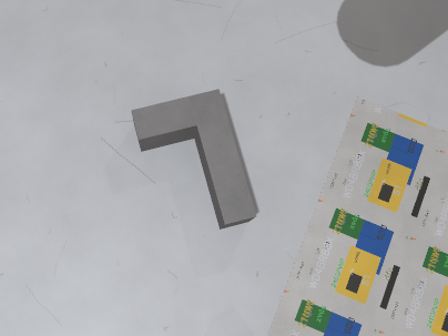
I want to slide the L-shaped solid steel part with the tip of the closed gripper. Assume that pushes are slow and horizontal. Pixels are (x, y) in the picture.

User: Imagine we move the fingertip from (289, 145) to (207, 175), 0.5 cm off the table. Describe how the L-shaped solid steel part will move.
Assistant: It slides, and turns clockwise by about 30° (seen from above).
